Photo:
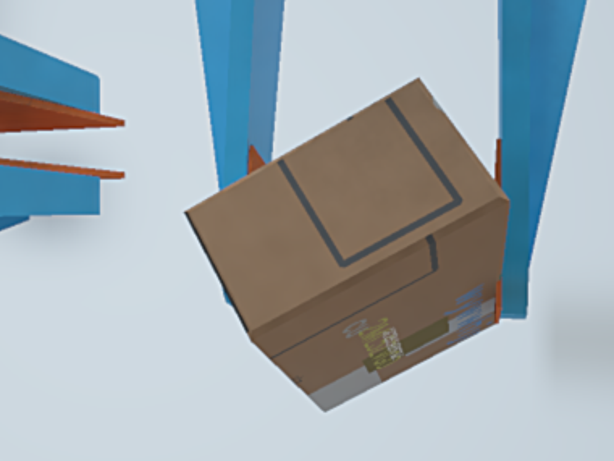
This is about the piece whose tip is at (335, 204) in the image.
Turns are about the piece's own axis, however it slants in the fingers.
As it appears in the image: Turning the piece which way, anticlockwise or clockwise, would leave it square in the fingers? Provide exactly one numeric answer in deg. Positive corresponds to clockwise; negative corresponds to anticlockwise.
32

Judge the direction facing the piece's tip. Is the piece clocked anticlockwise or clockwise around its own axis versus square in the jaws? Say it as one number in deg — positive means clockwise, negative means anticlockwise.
-32
